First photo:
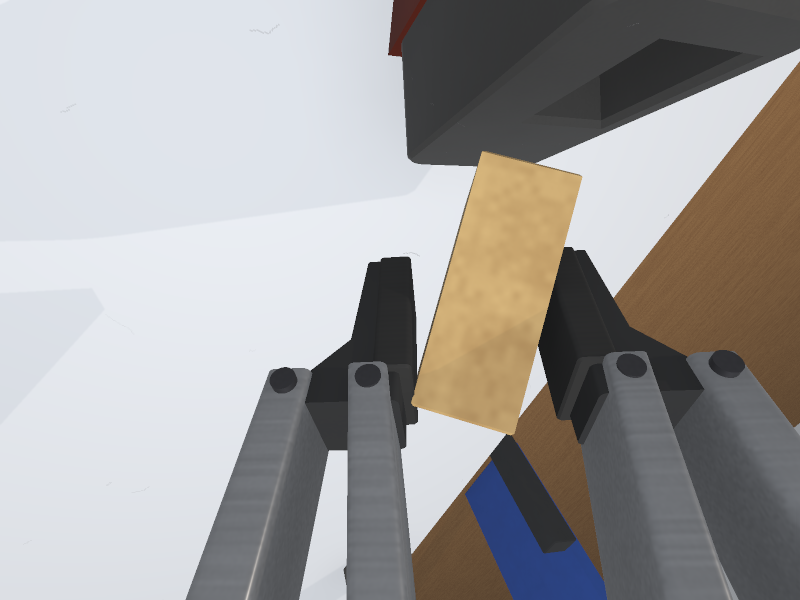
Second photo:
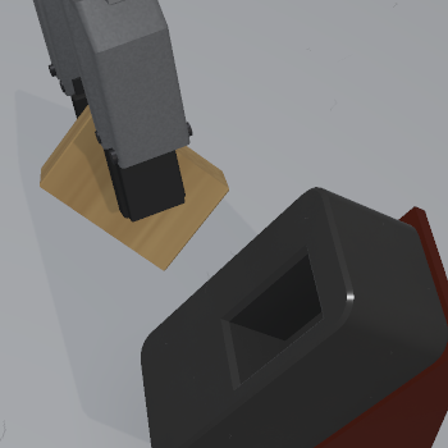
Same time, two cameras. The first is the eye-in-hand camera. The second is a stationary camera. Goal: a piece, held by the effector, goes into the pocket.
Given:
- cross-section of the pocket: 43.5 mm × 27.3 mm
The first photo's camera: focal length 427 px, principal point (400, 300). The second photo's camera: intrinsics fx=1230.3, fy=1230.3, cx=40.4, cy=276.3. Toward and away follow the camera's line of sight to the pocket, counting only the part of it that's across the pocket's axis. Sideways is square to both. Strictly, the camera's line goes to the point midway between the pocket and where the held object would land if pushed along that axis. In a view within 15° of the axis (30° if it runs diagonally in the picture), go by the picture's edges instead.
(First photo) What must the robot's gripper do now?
Swing the piece's back end 15 degrees to the right and 14 degrees further from the camera, pivoting on its leading end. Turn it 23 degrees clockwise, as seen from its back end. Shift the piece 26.6 mm to the right and 21.9 mm further from the camera. Then slide it straight in.
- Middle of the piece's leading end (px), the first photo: (513, 191)
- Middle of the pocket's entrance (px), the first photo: (623, 94)
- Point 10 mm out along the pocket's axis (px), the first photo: (624, 133)
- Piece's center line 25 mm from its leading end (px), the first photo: (486, 289)
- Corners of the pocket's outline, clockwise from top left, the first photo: (529, 121), (658, 45), (747, 59), (601, 126)
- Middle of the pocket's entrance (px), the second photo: (269, 318)
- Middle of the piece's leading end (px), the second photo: (194, 221)
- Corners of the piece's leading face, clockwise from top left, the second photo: (222, 173), (229, 190), (165, 270), (162, 250)
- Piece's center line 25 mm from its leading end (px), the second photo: (137, 181)
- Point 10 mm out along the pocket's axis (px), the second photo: (246, 310)
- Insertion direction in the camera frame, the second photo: [0.86, 0.29, 0.43]
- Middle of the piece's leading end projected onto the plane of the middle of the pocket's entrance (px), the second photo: (251, 243)
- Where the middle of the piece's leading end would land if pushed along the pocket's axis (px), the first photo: (509, 84)

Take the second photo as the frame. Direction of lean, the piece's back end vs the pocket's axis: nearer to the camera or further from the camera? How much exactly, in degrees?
15 degrees further
